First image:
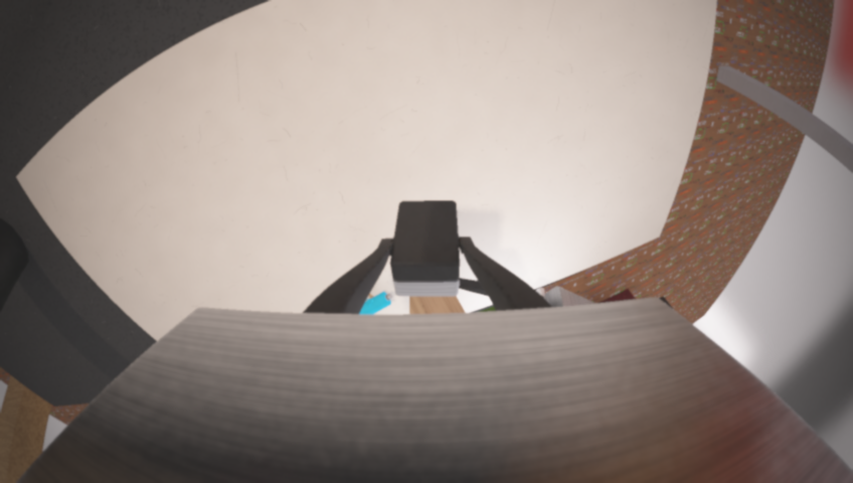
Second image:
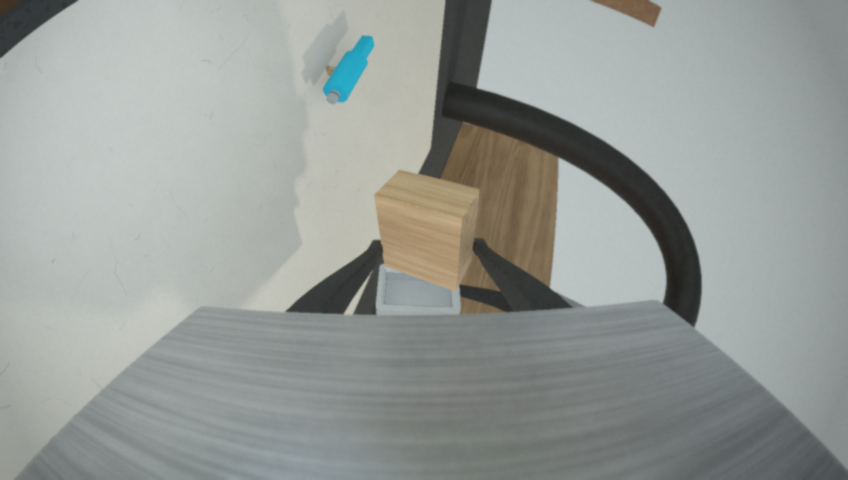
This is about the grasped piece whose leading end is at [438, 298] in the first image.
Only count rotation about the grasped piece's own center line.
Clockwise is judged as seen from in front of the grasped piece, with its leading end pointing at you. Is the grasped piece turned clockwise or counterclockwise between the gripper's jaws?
Counterclockwise
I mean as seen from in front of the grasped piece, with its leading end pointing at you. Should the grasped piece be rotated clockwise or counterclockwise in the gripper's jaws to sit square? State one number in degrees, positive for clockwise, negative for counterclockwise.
26
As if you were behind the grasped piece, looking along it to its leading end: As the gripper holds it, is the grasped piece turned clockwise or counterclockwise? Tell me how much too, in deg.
Clockwise, 26 deg
